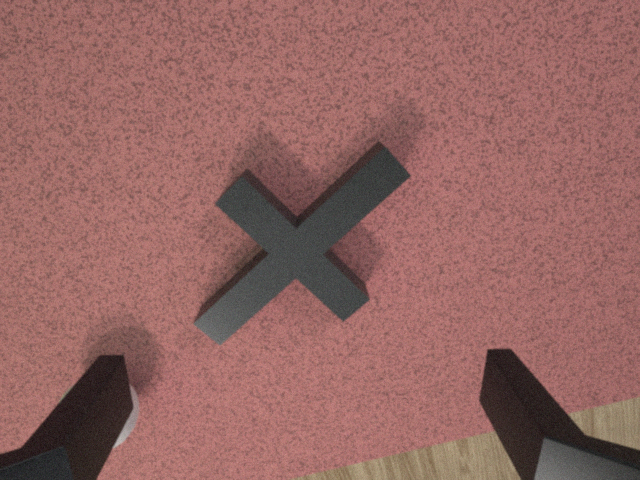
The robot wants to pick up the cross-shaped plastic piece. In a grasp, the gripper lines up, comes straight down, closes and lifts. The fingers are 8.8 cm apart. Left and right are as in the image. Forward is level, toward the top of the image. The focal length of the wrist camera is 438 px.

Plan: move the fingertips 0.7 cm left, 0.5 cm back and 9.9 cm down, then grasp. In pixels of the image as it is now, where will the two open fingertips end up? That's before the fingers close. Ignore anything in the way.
[196, 251] and [386, 249]

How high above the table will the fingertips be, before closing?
1.0 cm

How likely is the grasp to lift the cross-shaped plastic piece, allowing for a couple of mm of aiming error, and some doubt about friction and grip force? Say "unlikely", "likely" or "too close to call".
likely

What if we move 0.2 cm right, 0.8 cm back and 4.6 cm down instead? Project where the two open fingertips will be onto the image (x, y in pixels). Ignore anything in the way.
[187, 315] and [437, 311]

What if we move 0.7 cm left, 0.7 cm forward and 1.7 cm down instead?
[123, 321] and [440, 316]

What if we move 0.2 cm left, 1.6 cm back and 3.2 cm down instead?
[169, 357] and [435, 353]

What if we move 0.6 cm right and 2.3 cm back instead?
[166, 454] and [494, 446]

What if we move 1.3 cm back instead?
[136, 423] and [476, 416]

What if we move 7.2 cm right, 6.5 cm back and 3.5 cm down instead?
[382, 458] and [610, 453]

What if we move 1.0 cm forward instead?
[122, 347] and [488, 341]
